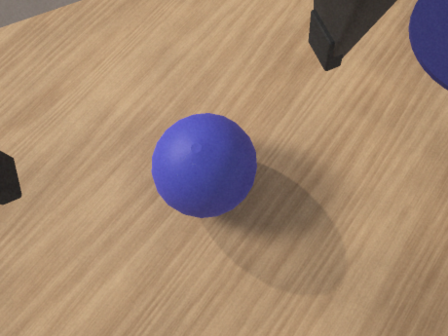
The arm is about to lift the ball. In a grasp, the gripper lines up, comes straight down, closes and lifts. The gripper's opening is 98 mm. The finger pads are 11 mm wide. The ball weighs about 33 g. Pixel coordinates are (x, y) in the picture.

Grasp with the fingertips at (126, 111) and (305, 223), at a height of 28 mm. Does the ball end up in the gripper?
Yes
